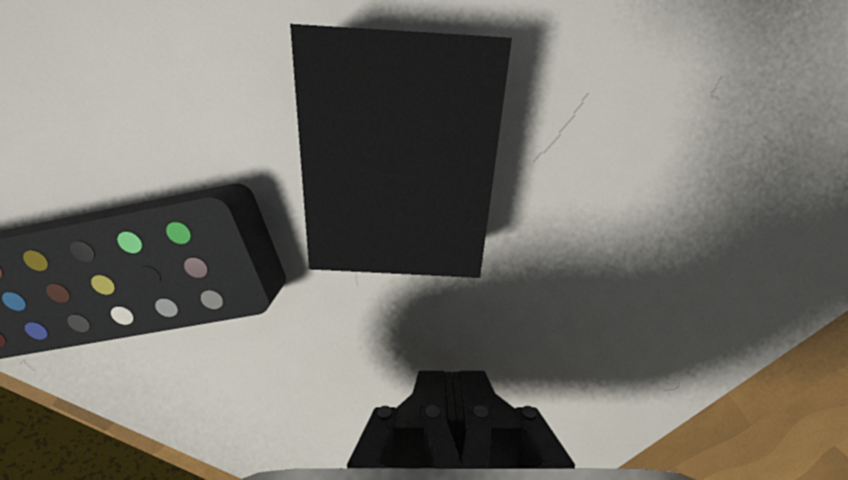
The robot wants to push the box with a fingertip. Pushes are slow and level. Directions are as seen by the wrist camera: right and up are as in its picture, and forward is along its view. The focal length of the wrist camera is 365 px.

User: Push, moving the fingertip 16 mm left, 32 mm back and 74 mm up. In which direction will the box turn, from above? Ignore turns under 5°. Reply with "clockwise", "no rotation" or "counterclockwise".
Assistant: no rotation

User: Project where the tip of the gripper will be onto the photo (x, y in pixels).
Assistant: (405, 182)

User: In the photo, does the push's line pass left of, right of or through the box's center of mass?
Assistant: Through it
